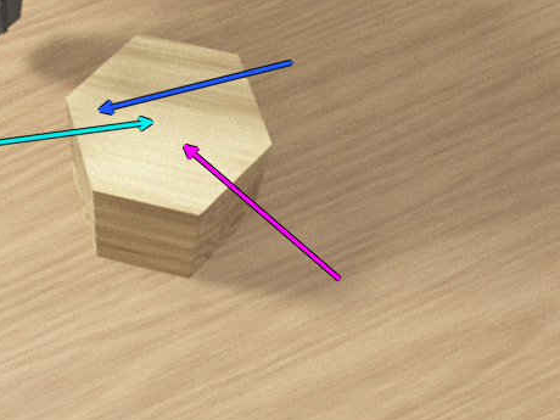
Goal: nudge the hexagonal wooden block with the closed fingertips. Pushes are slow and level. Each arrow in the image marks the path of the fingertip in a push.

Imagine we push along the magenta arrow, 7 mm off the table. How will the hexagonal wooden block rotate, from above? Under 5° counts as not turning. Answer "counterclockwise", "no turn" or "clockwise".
counterclockwise
